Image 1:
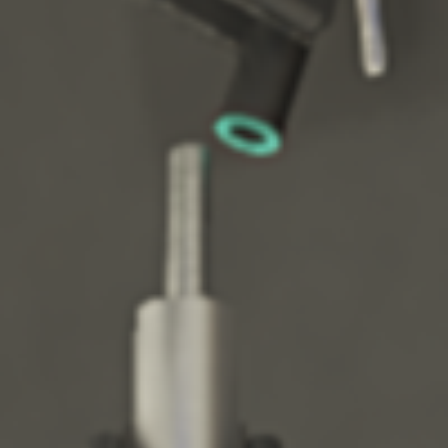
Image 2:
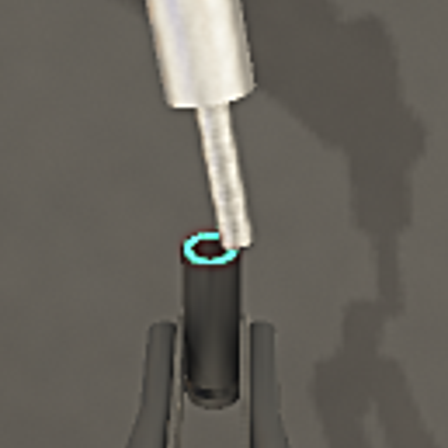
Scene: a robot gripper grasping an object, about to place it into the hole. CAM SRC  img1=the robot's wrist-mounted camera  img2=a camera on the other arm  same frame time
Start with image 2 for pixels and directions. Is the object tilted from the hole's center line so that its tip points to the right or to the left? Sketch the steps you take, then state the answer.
Tip at [238, 245]
20 mm back along its center line: [206, 74]
If it were straight, that would be at [238, 89]
The difference has a component of 30.9 px to the left
At about 9.51 px/mm, that's 30.9 / 9.51 = 3.2 mm
Its rear end leans asin(3.2 / 20) = 9° that way, so its tip points to the right
Answer: right
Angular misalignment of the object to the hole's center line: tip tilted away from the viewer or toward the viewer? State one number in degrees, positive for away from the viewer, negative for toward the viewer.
-13
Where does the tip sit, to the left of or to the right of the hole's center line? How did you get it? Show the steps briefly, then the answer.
Tip at [238, 245], hole at [210, 248]
Gap along the axis ≈ 3.2 mm
Pushed straight in, it lands at [239, 268]
Its miss has a component of 28.1 px to the right
Scale that way ≈ 8.65 px/mm
Offset = 28.1 / 8.65 = 3.2 mm
Answer: right
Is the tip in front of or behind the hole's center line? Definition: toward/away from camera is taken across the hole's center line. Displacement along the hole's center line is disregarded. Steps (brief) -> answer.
Image 2: tip at [238, 245], hole at [210, 248]
Image 1: tip at [190, 149], hole at [247, 134]
Let g be the gap along the axis, d the offset away from image 2's camera, and s the offset to the right in image 2
s ≈ 3.3 mm
In image 2 it looks 0.3 mm out along the axis: 0.81 g + 0.59 d - 0.01 s = 0.3
In image 1 it looks -5.0 mm across the axis (right is positive): 0.86 d - 0.51 s = -5.0
Solving: g = 3.2 mm, d = -3.9 mm
Answer: in front
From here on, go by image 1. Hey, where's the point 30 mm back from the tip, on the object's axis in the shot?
[185, 432]
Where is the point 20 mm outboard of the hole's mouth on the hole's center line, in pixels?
[189, 310]
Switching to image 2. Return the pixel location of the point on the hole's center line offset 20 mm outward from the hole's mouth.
[207, 97]
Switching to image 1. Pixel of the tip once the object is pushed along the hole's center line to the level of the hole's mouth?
[199, 122]
